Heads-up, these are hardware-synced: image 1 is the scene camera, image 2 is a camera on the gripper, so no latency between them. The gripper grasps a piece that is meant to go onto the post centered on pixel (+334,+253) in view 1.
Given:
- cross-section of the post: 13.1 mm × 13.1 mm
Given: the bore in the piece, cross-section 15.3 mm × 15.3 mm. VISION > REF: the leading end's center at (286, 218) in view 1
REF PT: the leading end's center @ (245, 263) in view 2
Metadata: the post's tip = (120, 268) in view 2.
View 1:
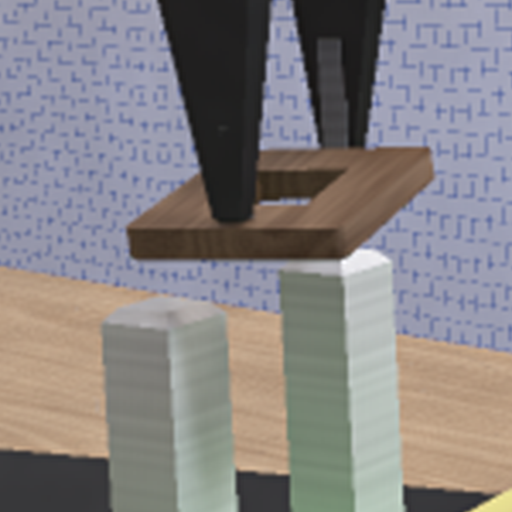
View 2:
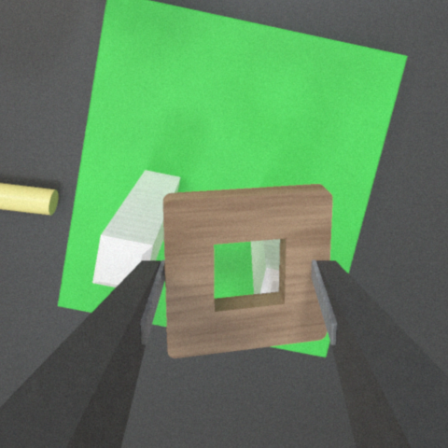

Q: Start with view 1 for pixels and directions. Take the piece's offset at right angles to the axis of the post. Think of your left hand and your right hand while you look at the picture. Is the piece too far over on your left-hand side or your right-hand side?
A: It's too far over on the left-hand side.
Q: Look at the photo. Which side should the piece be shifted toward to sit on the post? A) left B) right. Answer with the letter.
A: B
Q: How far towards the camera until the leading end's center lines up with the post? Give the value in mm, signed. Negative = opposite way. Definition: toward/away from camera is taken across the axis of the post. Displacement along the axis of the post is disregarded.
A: -31
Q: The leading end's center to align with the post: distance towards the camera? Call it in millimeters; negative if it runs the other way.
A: -31
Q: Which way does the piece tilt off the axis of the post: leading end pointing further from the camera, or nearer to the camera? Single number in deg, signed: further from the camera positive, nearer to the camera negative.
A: 9
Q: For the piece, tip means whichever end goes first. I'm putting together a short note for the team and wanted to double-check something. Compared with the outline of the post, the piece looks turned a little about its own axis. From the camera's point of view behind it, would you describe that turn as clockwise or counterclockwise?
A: Counterclockwise
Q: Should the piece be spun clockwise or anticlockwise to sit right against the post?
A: clockwise
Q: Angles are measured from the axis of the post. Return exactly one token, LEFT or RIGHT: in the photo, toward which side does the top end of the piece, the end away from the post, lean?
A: LEFT
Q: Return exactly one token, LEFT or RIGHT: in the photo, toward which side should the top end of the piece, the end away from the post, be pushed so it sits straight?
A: RIGHT
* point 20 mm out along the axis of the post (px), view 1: (328, 131)
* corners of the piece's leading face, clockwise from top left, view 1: (126, 261), (234, 179), (438, 177), (345, 261)
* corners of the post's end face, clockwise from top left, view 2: (105, 247), (142, 254), (135, 288), (99, 281)
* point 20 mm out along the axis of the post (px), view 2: (96, 316)
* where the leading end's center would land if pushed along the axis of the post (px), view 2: (245, 241)
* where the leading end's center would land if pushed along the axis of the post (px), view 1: (290, 293)
